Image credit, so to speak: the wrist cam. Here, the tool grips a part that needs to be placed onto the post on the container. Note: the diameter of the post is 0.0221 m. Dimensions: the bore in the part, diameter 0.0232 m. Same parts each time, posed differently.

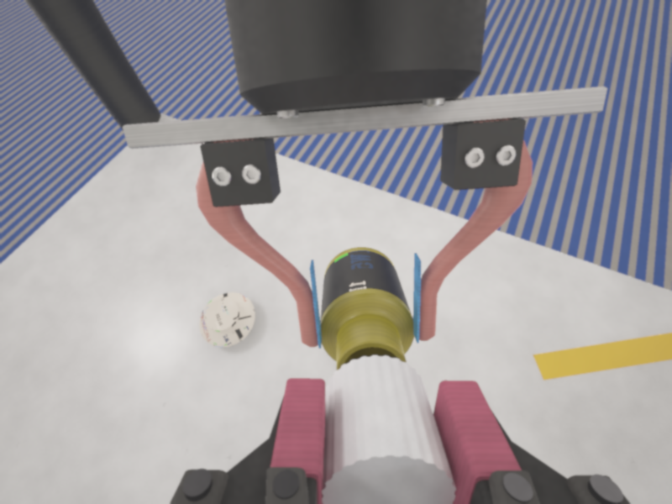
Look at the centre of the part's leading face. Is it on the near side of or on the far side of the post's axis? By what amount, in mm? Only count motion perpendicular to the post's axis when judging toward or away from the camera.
0.0 mm

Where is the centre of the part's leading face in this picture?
(374, 393)

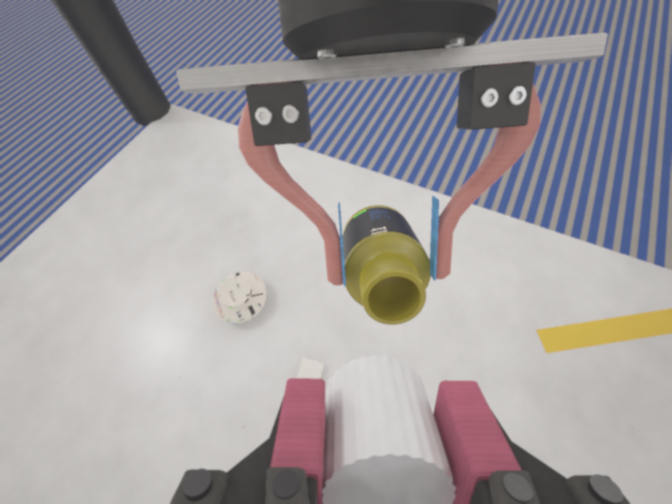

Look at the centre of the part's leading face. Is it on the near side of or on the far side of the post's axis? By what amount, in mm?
12.2 mm to the far side

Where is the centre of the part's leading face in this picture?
(374, 393)

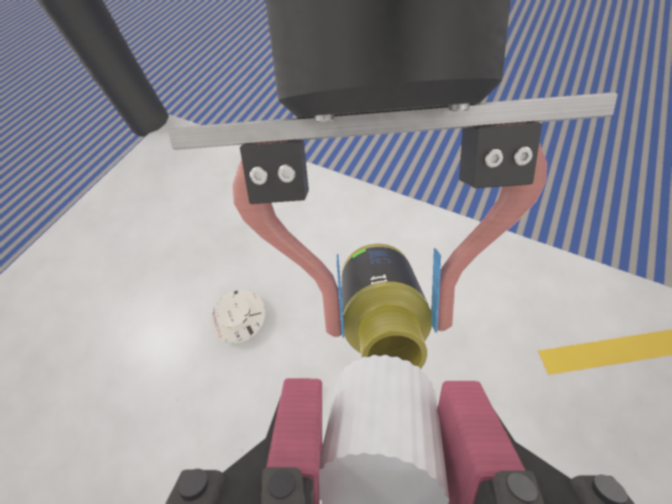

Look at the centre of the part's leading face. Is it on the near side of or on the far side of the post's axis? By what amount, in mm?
2.3 mm to the near side

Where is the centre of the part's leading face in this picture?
(384, 394)

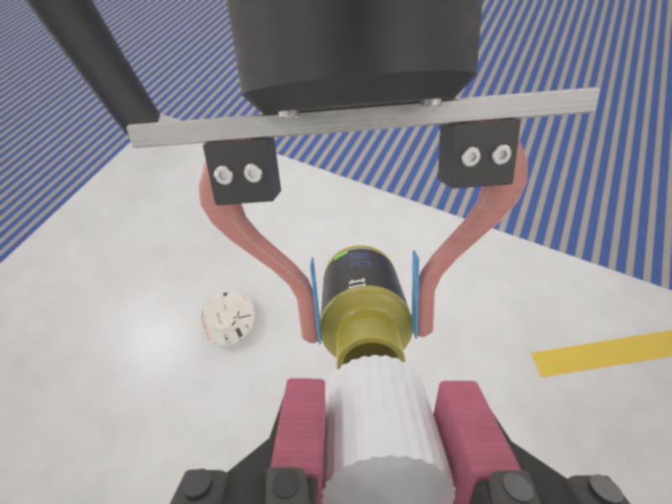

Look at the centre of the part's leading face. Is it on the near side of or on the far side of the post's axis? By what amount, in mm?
0.1 mm to the near side

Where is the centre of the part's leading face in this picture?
(374, 393)
